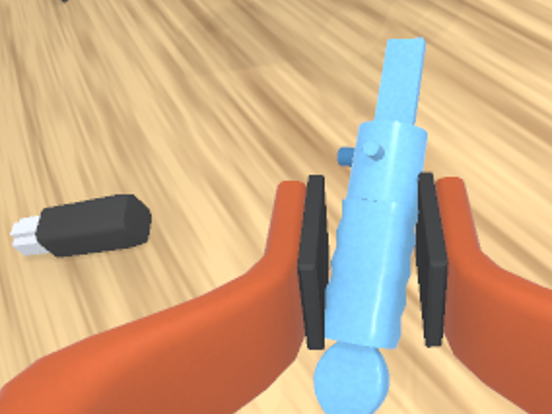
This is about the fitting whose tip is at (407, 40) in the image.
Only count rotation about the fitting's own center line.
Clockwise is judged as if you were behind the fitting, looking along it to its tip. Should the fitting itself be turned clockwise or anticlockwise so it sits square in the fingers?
clockwise
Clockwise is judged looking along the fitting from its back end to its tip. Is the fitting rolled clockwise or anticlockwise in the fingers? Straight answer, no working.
anticlockwise
